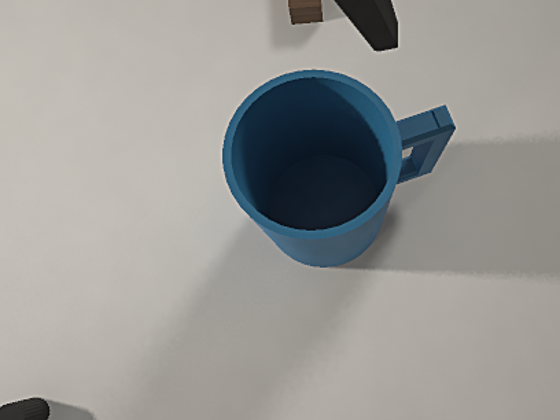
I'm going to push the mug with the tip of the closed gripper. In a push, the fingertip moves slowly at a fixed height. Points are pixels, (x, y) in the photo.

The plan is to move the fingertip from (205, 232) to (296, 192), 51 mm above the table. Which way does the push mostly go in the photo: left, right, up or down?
right

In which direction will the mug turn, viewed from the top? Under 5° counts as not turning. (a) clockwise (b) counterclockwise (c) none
c
